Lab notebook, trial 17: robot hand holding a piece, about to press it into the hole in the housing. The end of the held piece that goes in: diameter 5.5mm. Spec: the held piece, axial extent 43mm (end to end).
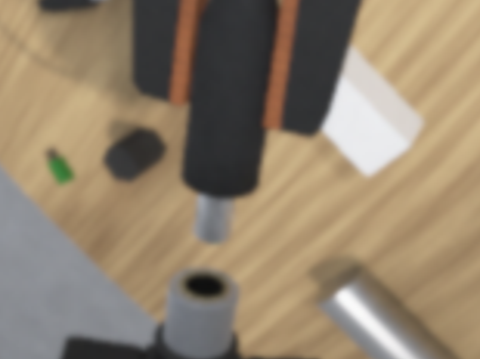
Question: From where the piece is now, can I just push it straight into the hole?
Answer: Yes. It's lined up and straight, so push it straight in.
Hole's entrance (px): (204, 286)
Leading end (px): (211, 237)
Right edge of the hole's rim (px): (225, 288)
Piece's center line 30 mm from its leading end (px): (236, 62)
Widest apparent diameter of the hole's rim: 41 px
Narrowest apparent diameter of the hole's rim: 24 px
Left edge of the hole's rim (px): (184, 283)
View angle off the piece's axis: 54 degrees
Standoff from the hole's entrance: 10.3 mm
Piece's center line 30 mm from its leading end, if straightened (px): (235, 63)
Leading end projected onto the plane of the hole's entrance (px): (204, 286)
